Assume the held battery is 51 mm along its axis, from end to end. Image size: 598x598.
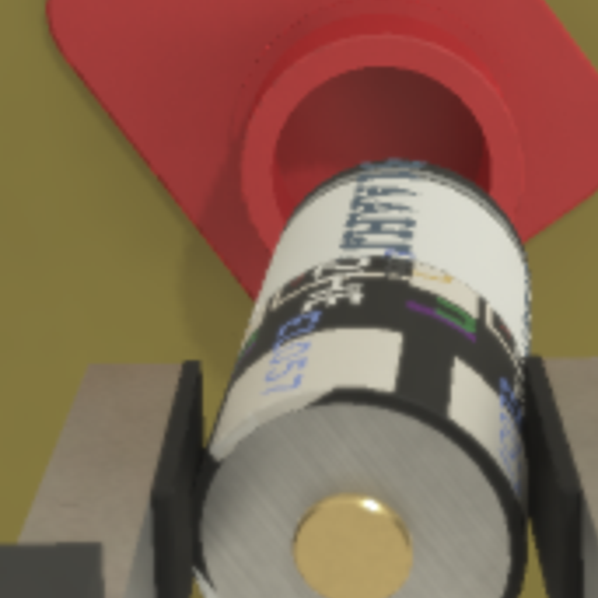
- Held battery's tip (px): (400, 278)
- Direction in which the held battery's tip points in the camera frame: [0.16, -0.26, 0.95]

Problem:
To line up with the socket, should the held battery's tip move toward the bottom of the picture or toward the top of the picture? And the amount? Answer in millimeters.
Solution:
1.2 mm up
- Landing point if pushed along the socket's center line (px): (391, 183)
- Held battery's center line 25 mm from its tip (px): (380, 391)
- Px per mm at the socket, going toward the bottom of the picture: 7.9

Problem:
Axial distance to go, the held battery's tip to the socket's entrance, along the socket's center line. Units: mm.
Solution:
Hard to tell when looking along the axis: roughly 30 to 53 mm. A side view would help.

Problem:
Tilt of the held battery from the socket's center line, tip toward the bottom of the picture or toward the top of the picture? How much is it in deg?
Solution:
6° up

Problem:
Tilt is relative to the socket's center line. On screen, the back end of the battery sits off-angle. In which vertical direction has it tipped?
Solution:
Down
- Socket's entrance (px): (381, 173)
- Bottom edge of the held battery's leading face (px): (400, 394)
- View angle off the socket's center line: 14°
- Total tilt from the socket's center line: 9°
